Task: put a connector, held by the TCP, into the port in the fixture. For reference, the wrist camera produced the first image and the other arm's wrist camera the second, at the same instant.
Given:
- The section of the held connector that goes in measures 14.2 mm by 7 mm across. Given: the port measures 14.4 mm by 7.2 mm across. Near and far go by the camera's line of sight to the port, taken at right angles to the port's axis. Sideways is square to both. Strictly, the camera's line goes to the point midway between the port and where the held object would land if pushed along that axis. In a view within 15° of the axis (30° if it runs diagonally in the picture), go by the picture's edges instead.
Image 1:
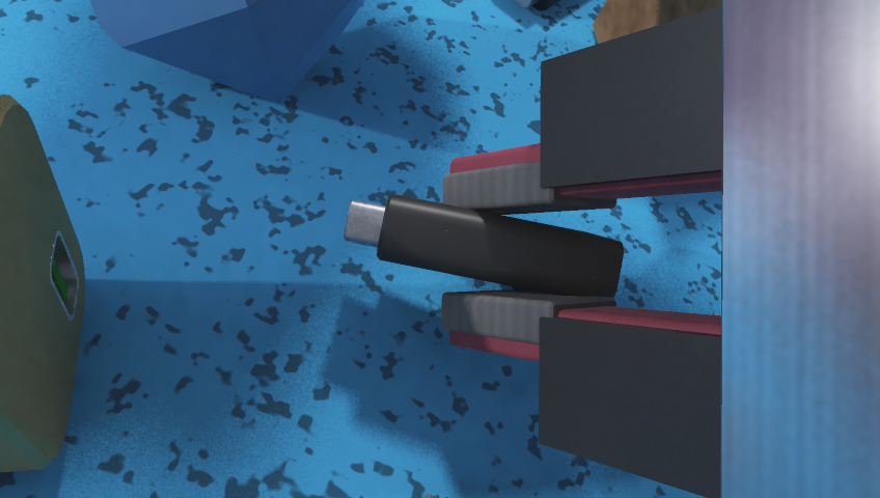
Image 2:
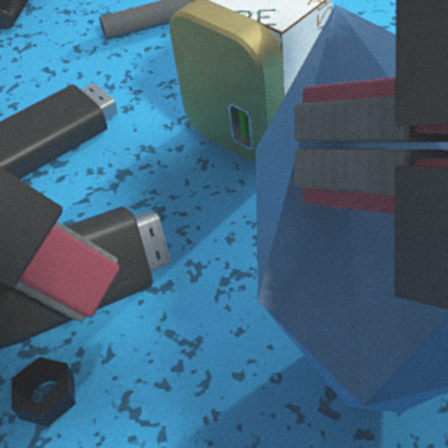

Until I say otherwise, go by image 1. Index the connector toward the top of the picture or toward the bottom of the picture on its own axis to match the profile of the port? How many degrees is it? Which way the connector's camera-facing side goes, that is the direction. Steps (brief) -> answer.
Across its tip, its midline runs from [347, 241] to [355, 202]
Matched to the port, that would run from [347, 237] to [356, 206]
So it's rolled about 31° toward the bottom of the picture
=> up, 31 degrees

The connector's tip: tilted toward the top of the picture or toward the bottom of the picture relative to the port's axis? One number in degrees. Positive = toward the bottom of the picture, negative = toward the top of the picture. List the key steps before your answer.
Tip at [351, 222]
30 mm back along its center line: [517, 255]
If it were straight, that would be at [507, 225]
The difference has a component of 30.6 px toward the bottom of the picture
At about 5.43 px/mm, that's 30.6 / 5.43 = 5.6 mm
Its back end leans asin(5.6 / 30) = 11° that way, so its tip points toward the top of the picture
=> -11

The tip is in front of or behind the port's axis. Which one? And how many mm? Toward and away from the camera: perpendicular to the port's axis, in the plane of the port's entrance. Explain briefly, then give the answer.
Image 1: tip at [351, 222], port at [65, 277]
Image 2: tip at [160, 237], port at [240, 127]
Let g be the gap along the axis, d the offset away from image 1's camera, and s the offset downward in image 1
s ≈ -9.3 mm
In image 1 it looks 43.8 mm out along the axis: 0.97 g + 0.22 d + 0.01 s = 43.8
In image 2 it looks 8.4 mm across the axis (down is positive): 0.93 d - 0.36 s = 8.4
Solving: g = 44.0 mm, d = 5.4 mm
=> behind, 5.4 mm

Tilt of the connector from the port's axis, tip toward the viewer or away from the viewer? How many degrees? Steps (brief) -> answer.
If it were straight, the connector would be seen about 100° from end-on
It's seen about 82° from end-on
Its back end leans 100 - 82 = 18° toward the viewer, so its tip points away from the viewer
=> away, 18 degrees

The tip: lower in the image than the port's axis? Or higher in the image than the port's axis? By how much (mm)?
higher, 9.3 mm

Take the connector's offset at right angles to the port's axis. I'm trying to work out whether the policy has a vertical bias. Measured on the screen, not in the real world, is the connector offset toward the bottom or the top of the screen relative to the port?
Top
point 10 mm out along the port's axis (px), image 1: [138, 277]
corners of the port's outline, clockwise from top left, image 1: [57, 230], [78, 279], [72, 320], [49, 275]
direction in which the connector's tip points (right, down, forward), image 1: [-0.98, -0.19, 0.00]
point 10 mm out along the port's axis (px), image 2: [218, 145]
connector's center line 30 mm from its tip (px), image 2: [42, 282]
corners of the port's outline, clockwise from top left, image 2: [229, 104], [248, 113], [251, 149], [233, 139]
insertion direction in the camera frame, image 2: [0.62, -0.56, 0.55]
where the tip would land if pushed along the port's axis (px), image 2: [268, 141]
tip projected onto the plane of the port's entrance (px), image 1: [74, 216]
